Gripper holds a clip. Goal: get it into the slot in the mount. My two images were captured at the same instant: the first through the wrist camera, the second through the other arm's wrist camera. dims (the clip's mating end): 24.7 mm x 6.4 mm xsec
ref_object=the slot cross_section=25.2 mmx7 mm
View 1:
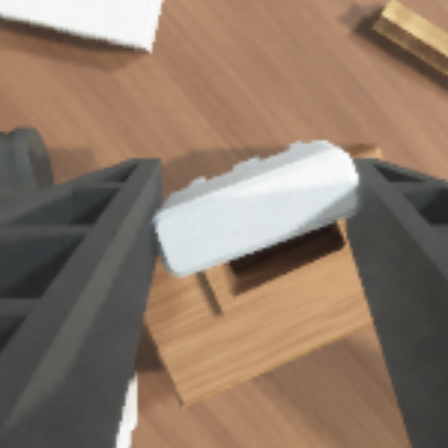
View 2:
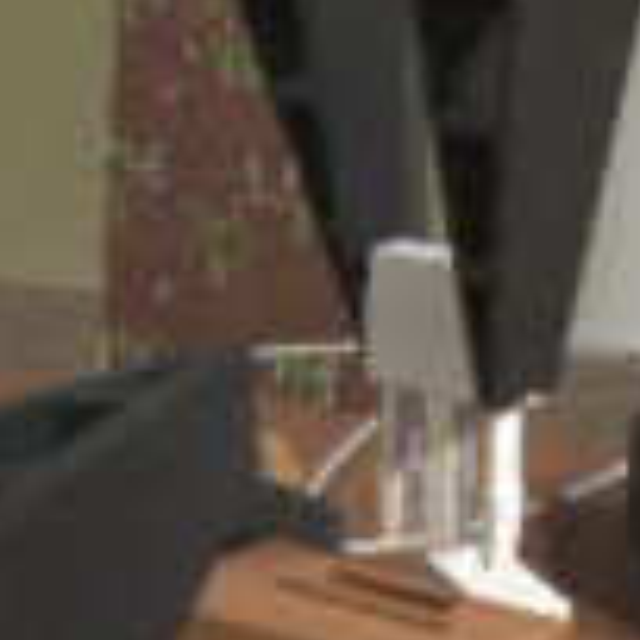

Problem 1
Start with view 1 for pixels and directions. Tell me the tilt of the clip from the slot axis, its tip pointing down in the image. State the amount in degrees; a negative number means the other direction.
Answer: -3

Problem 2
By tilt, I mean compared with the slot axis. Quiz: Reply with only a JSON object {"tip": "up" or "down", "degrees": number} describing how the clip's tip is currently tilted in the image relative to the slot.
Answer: {"tip": "up", "degrees": 3}

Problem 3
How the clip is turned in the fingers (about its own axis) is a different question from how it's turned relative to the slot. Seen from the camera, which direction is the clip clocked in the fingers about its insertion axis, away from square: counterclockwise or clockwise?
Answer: counterclockwise

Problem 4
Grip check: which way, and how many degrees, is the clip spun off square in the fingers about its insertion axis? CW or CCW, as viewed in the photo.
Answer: CCW 20°

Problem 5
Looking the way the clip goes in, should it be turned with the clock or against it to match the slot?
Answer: Against it

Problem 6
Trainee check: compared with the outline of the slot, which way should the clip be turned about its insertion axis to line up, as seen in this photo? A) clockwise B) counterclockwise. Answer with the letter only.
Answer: B

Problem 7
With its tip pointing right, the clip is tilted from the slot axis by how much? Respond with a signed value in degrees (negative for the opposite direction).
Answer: -1

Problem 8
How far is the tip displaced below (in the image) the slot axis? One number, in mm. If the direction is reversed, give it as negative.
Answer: -15.9

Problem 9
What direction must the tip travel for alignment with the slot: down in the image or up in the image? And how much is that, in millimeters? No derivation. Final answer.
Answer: Down, 15.9 mm
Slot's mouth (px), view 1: [282, 256]
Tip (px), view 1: [251, 176]
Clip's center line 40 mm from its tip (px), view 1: [255, 205]
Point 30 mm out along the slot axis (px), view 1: [288, 284]
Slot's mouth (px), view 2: [384, 588]
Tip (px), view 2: [446, 549]
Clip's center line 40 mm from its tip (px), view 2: [453, 309]
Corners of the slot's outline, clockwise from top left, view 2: [304, 575], [330, 564], [465, 601], [442, 614]
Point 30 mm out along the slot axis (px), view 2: [393, 400]
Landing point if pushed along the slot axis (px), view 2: [446, 561]
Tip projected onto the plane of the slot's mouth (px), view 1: [251, 176]

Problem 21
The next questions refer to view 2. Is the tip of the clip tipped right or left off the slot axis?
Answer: Right

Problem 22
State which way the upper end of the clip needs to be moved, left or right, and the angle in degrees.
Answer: Right, 2 degrees
